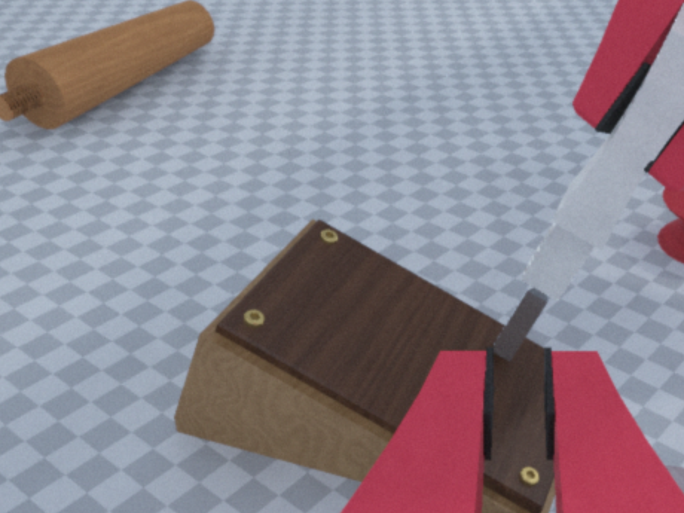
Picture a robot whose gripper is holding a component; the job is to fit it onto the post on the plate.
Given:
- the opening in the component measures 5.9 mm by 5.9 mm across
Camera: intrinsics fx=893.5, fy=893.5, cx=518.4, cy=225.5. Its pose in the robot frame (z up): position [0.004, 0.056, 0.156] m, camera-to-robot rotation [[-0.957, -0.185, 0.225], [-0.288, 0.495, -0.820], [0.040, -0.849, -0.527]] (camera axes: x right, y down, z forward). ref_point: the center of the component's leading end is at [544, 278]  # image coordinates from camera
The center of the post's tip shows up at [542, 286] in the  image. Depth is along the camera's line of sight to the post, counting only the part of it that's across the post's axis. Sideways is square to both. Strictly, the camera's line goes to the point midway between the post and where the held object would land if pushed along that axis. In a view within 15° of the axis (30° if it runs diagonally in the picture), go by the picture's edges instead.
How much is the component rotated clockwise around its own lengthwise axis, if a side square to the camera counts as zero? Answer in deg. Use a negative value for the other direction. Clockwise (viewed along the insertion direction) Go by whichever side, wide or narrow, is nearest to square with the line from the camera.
-5
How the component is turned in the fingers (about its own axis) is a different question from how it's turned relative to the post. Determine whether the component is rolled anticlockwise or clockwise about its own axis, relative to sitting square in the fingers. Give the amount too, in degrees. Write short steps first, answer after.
Across its leading end, its midline runs from [525, 267] to [562, 289]
Square in the fingers, that would run from [529, 264] to [559, 293]
So it's rolled about 21° anticlockwise
Final answer: 21° anticlockwise
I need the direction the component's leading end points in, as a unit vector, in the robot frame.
[0.40, -0.03, -0.91]
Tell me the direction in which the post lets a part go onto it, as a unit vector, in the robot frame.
[0.38, 0.00, -0.92]
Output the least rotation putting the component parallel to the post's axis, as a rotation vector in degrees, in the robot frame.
[2, 1, 1]
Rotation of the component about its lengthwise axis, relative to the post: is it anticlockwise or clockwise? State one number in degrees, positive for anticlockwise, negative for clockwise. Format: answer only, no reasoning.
0
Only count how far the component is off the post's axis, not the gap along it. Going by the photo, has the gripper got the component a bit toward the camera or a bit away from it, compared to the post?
A bit toward the camera, 3.4 mm.
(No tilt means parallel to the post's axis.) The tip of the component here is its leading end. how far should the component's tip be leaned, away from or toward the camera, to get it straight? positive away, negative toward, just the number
-2°
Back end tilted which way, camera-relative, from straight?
Toward the camera.
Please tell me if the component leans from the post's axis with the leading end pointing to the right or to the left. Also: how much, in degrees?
1° left
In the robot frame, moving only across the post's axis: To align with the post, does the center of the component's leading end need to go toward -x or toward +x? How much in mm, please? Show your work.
Move to the right ≈ 0.6 mm, along [-0.92, 0.06, -0.38]
Move away from the viewer ≈ 3.4 mm, along [-0.06, -1.00, -0.02]
x: 0.6 × -0.92 + 3.4 × -0.06 = -0.8 mm
Final answer: 0.8 mm -x
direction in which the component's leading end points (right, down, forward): [-0.41, 0.69, 0.60]
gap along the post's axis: 4.7 mm
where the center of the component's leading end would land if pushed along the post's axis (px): [535, 292]
